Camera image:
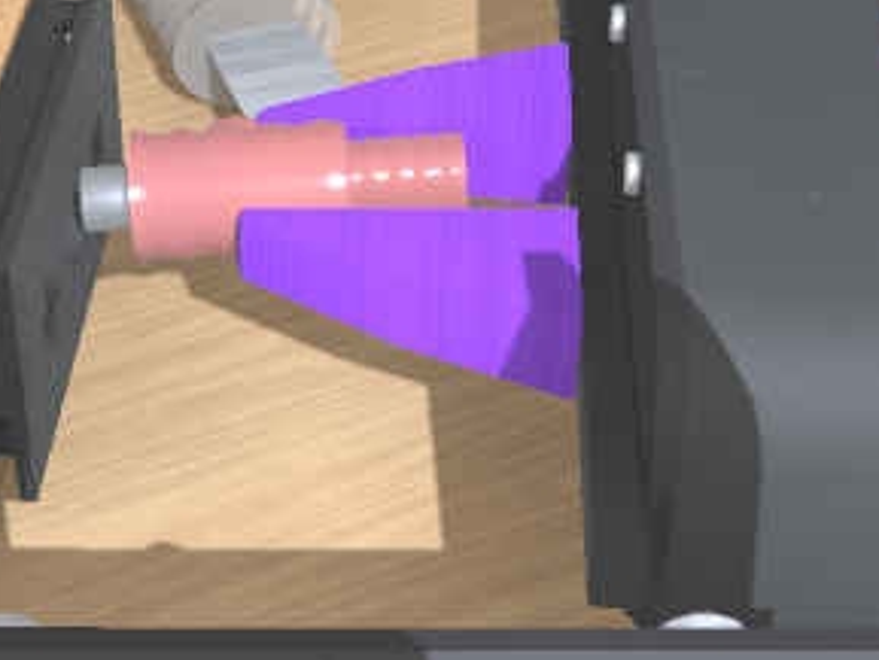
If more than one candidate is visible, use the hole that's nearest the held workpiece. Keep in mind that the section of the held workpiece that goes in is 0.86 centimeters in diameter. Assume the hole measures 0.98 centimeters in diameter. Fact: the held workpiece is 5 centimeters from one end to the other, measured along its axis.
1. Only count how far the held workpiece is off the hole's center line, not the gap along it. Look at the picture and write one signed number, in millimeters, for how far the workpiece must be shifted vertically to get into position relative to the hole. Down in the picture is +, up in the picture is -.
+3.6 mm
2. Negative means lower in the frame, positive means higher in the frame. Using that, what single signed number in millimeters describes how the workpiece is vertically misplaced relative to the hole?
+3.6 mm
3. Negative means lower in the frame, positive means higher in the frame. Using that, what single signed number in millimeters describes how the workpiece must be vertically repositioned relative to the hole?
-3.6 mm
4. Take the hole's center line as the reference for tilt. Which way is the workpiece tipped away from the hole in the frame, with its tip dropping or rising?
dropping
